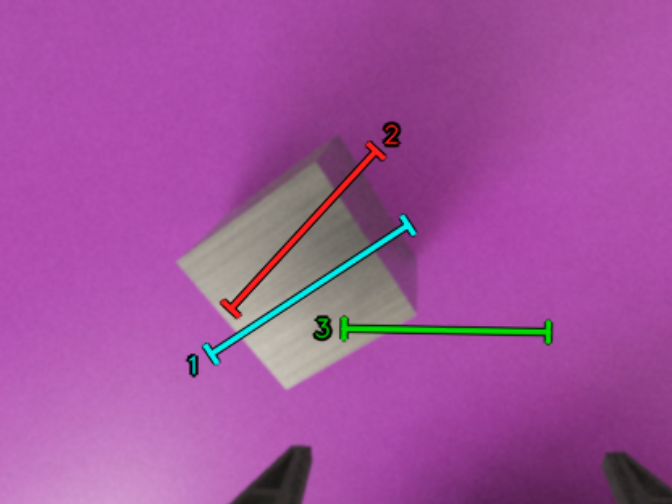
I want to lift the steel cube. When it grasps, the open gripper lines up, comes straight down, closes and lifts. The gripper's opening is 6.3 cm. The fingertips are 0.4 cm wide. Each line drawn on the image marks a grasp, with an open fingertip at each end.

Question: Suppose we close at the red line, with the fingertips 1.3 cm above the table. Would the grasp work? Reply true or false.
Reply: true
